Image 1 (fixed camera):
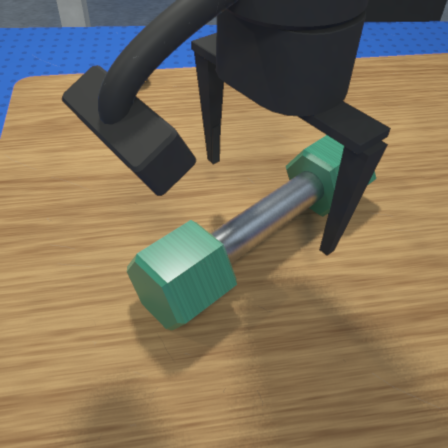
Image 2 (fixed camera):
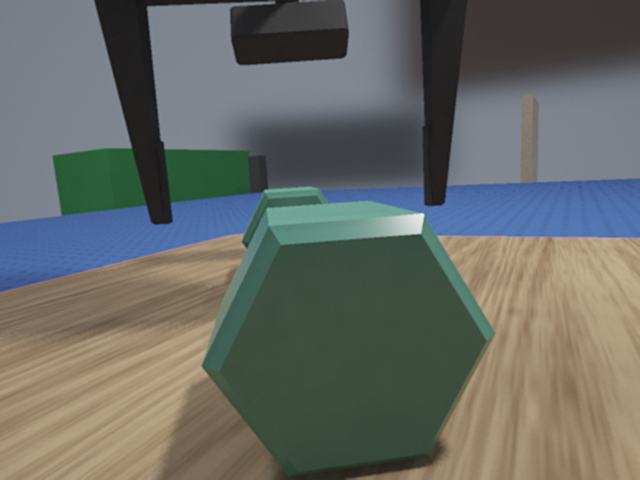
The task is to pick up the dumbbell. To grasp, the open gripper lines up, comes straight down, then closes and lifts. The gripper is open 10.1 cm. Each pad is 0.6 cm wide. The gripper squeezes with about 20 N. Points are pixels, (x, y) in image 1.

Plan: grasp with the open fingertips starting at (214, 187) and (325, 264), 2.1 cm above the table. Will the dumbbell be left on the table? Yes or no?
No
